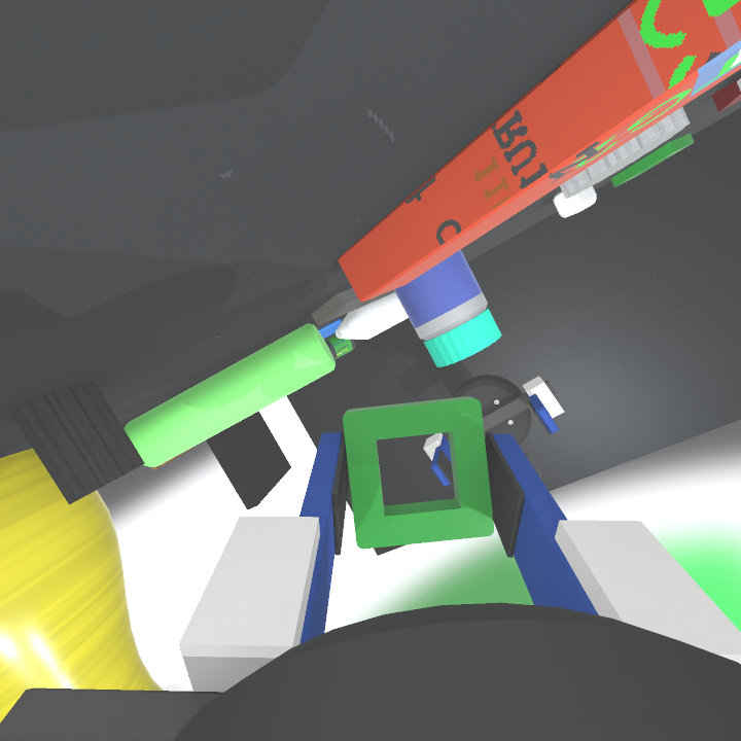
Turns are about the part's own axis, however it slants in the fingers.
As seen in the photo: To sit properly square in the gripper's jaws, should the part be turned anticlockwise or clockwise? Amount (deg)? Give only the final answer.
7° clockwise
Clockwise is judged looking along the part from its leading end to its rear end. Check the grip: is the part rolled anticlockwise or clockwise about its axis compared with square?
clockwise
